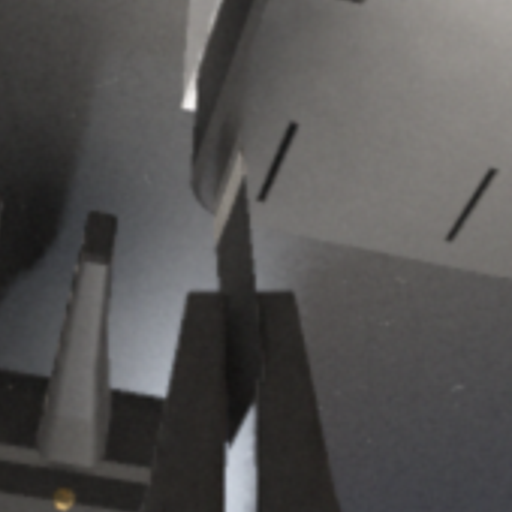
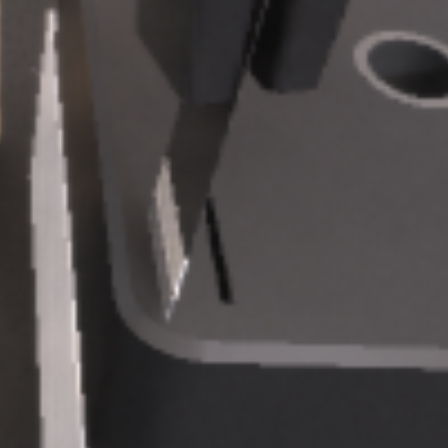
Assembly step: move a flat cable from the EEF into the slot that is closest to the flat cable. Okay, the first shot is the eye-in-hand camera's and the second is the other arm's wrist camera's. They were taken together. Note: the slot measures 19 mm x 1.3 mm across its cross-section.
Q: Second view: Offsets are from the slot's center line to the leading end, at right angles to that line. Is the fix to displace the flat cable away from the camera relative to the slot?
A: Yes

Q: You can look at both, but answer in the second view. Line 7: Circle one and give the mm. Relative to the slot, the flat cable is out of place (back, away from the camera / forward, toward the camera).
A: Forward, toward the camera, 6.0 mm

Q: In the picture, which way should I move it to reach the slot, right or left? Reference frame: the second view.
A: right

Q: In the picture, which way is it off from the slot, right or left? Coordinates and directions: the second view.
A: left

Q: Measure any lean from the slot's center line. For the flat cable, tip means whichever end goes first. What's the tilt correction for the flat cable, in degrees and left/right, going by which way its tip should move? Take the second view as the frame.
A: 4° right

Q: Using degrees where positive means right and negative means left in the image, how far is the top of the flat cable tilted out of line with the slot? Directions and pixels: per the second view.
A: 4°

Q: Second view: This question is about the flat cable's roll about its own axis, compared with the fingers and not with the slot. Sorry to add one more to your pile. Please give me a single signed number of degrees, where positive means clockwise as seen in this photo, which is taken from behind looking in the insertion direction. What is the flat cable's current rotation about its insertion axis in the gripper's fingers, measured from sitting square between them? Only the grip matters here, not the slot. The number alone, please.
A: 16
